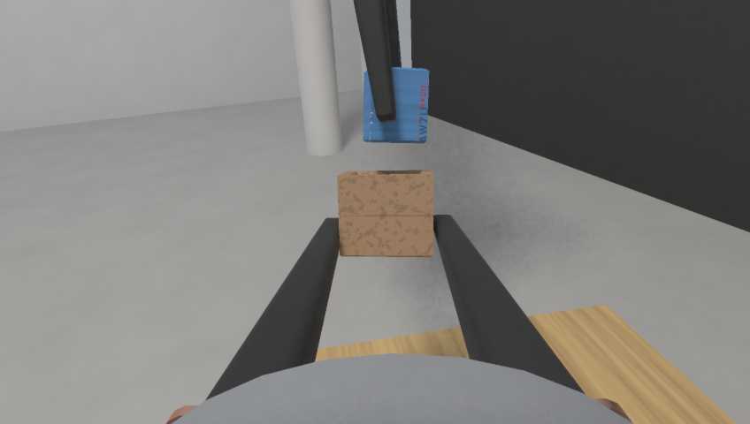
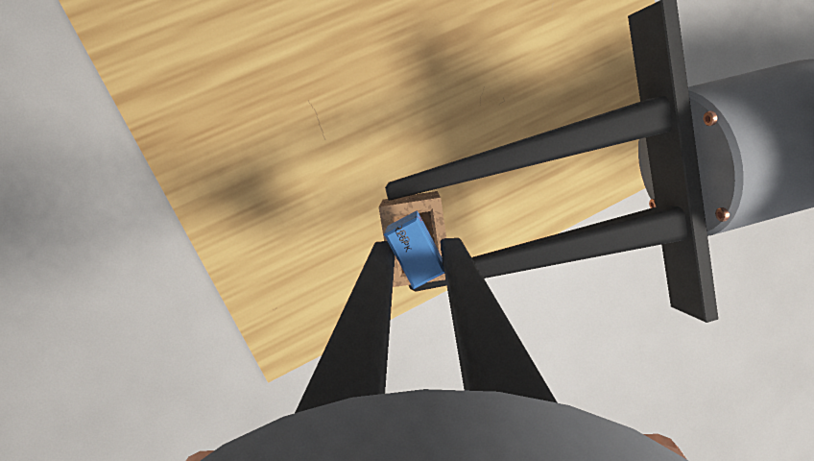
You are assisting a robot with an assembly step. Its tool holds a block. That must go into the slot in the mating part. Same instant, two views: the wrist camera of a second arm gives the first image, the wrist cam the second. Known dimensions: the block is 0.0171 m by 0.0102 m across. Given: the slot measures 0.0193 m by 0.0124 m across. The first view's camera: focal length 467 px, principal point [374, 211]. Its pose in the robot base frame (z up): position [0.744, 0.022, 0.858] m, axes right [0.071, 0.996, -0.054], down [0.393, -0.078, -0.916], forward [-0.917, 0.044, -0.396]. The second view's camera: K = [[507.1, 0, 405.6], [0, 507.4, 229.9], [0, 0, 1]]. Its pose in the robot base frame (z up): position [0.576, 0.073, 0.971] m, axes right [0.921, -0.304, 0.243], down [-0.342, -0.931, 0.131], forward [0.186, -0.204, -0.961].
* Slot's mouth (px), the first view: [387, 172]
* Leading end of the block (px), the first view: [394, 142]
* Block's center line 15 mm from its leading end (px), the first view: [395, 91]
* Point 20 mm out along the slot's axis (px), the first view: [386, 105]
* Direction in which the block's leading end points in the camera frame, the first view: [-0.02, 0.99, 0.15]
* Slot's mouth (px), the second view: [415, 243]
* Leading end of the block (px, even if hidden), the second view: [415, 241]
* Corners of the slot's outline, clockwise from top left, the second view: [392, 217], [430, 211], [438, 268], [401, 274]
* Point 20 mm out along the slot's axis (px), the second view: [416, 256]
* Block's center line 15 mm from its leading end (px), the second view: [415, 249]
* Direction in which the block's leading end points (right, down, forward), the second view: [0.02, -0.13, 0.99]
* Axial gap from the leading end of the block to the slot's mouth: 9 mm
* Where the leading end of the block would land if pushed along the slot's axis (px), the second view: [415, 236]
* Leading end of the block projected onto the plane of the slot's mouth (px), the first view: [394, 172]
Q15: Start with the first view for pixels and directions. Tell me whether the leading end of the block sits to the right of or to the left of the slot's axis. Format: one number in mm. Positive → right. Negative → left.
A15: 2
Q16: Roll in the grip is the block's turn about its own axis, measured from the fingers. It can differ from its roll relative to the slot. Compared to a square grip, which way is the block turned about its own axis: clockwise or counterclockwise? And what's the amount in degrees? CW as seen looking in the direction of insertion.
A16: 25° counterclockwise
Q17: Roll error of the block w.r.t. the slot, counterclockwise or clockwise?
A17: Counterclockwise
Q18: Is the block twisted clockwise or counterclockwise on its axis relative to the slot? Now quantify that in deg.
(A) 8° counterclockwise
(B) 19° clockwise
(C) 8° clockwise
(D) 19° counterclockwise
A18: D
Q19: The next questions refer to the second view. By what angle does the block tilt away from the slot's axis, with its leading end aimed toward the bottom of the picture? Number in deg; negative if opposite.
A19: 2
